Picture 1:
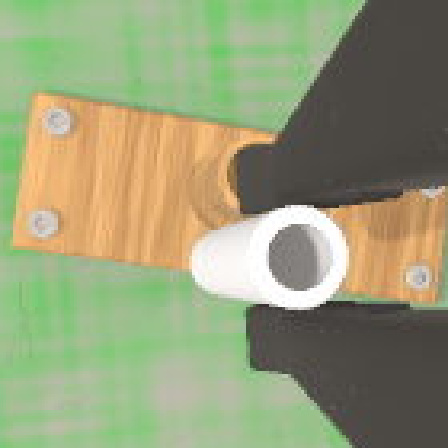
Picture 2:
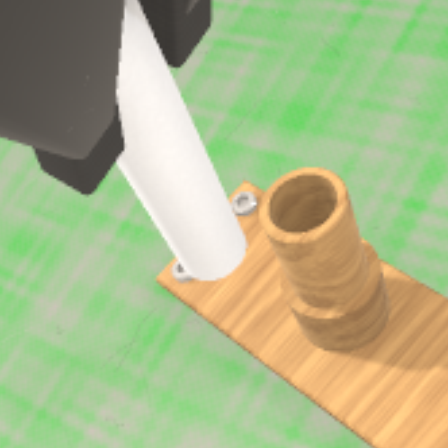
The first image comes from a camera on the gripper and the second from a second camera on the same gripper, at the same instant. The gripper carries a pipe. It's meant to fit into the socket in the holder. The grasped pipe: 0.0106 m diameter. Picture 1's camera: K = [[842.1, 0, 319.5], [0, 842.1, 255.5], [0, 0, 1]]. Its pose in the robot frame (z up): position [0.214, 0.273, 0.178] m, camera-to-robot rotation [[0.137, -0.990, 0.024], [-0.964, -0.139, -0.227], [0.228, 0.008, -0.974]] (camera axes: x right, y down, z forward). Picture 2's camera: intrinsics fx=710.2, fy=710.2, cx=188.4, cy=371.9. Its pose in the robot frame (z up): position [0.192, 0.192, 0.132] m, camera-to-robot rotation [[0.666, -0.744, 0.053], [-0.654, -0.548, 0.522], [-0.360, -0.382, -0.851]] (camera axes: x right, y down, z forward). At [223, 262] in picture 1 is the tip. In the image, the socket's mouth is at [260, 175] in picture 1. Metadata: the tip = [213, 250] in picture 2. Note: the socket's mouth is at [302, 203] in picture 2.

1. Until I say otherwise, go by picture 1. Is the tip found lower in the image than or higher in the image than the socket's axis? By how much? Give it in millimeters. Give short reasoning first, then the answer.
Tip at [223, 262], socket at [260, 175]
Gap along the axis ≈ 3.0 mm
Pushed straight in, it lands at [221, 262]
Its miss has a component of 86.9 px toward the bottom of the picture
Scale that way ≈ 6.12 px/mm
Offset = 86.9 / 6.12 = 14.2 mm
Answer: 14.2 mm lower
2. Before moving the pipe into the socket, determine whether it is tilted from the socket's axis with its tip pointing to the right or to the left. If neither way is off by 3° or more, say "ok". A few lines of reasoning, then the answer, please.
Tip at [223, 262]
50 mm back along its center line: [298, 257]
If it were straight, that would be at [281, 269]
The difference has a component of 17.4 px to the right
At about 9.66 px/mm, that's 17.4 / 9.66 = 1.8 mm
Its back end leans asin(1.8 / 50) = 2° that way, so its tip points to the left
Answer: ok
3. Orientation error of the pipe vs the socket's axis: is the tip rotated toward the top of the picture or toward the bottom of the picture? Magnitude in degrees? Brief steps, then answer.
Tip at [223, 262]
50 mm back along its center line: [298, 257]
If it were straight, that would be at [281, 269]
The difference has a component of 12.4 px toward the top of the picture
At about 9.84 px/mm, that's 12.4 / 9.84 = 1.3 mm
Its back end leans asin(1.3 / 50) = 1° that way, so its tip points toward the bottom of the picture
Answer: 1° down
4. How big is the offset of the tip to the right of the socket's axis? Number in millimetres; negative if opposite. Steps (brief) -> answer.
Tip at [223, 262], socket at [260, 175]
Gap along the axis ≈ 3.0 mm
Pushed straight in, it lands at [221, 262]
Its miss has a component of 39.0 px to the left
Scale that way ≈ 6.09 px/mm
Offset = 39.0 / 6.09 = 6.4 mm
Answer: -6.4
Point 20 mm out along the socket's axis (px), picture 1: [282, 163]
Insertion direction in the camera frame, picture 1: [-0.23, -0.01, 0.97]
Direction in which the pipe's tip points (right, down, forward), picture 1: [-0.26, 0.02, 0.96]
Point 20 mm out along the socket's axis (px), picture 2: [268, 114]
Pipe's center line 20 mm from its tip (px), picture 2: [168, 168]
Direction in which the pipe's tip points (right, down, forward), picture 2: [0.32, 0.39, 0.87]
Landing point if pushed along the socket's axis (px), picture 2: [219, 260]
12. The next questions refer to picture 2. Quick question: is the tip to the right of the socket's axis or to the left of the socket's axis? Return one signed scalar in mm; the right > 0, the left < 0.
-15.4
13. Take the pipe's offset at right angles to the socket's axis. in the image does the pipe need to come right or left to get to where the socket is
right
